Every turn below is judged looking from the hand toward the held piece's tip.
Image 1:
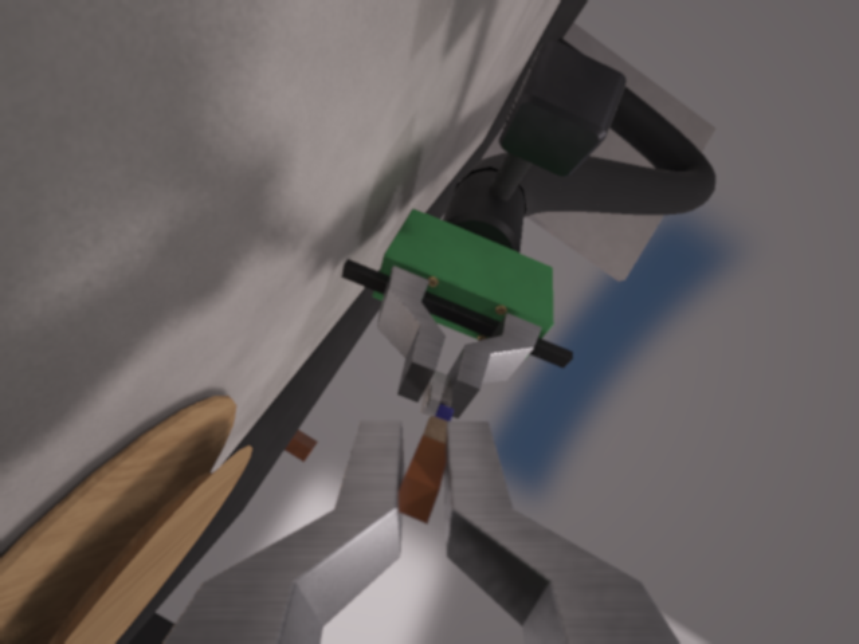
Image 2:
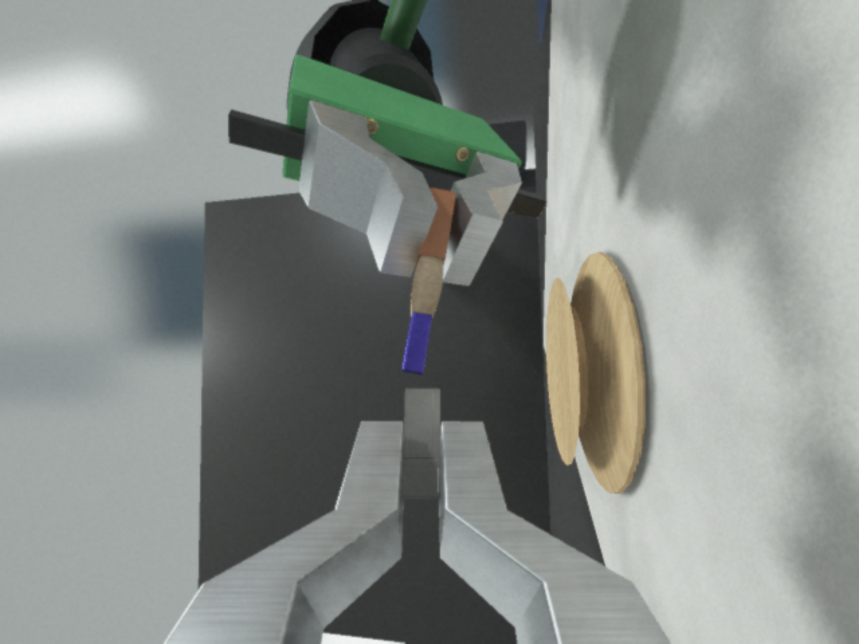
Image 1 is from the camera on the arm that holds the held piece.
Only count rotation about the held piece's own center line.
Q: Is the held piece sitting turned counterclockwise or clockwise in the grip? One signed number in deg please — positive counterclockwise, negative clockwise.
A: -18.4
